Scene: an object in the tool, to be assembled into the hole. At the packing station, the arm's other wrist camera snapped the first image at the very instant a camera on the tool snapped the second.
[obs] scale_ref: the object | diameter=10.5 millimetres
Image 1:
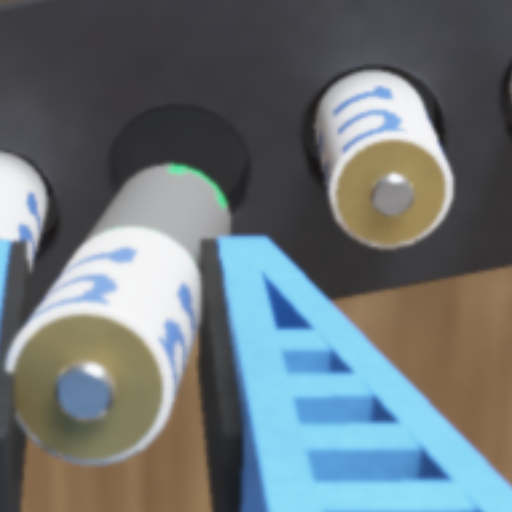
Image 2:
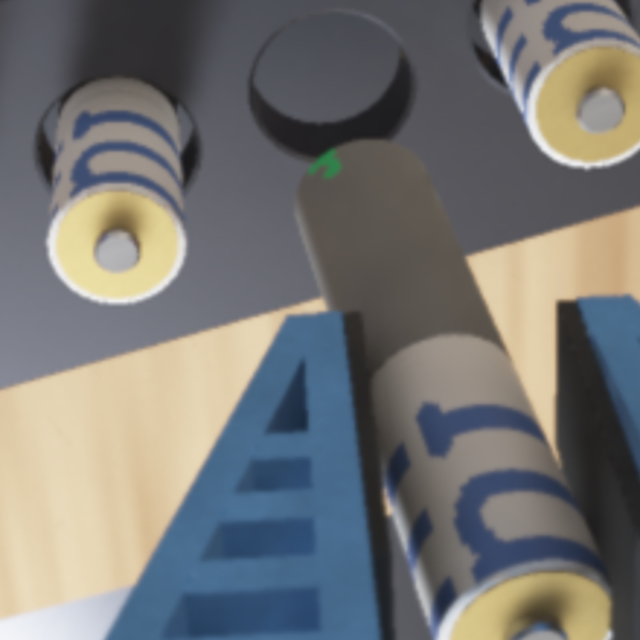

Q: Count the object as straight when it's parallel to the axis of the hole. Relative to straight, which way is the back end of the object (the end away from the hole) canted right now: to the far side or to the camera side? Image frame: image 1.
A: Camera side
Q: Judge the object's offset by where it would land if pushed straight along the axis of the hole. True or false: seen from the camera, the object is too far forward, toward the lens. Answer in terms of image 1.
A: True
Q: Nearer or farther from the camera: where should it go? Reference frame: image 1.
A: farther
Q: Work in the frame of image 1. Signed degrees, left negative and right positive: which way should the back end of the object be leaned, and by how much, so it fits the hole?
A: +6°
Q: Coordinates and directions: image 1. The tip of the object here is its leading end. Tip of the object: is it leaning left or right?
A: Right.
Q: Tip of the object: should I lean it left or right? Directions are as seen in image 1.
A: Left.
